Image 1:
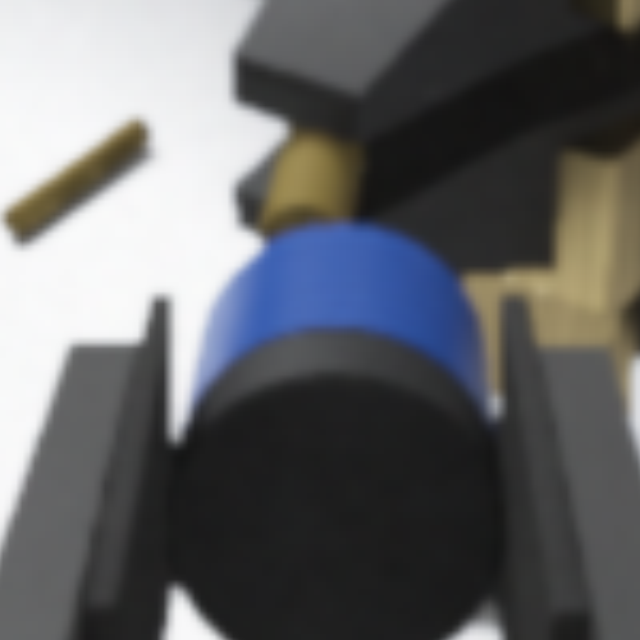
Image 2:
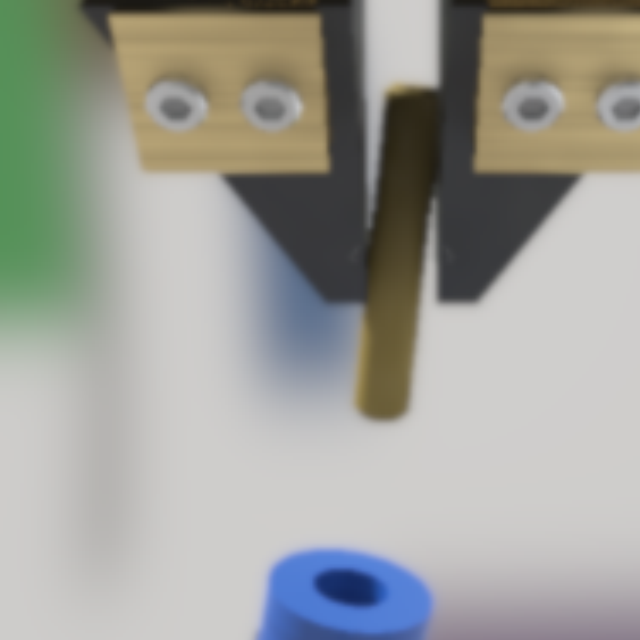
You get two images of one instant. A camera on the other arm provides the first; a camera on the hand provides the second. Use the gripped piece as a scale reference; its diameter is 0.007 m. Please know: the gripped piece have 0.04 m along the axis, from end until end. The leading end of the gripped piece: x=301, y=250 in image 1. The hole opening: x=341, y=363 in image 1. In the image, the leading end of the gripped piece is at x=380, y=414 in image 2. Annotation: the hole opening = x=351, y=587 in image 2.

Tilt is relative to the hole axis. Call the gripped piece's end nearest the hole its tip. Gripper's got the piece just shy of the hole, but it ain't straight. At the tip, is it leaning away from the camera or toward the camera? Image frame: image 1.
Away

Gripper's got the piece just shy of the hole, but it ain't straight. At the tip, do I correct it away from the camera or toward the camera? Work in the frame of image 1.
Toward

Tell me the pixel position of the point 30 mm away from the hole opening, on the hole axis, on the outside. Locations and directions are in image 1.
x=347, y=209

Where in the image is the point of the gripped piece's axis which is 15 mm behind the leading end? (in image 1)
x=317, y=173

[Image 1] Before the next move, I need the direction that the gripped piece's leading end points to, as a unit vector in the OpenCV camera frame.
[-0.08, 0.28, -0.96]

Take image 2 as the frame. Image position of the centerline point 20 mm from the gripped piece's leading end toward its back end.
x=397, y=254

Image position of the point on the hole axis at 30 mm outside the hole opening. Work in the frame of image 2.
x=394, y=347

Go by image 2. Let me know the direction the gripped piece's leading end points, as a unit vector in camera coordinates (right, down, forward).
[-0.10, 0.98, 0.18]

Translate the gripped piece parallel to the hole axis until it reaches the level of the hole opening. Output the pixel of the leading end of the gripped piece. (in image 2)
x=352, y=573

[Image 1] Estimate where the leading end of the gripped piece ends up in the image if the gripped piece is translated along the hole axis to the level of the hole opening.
x=290, y=361
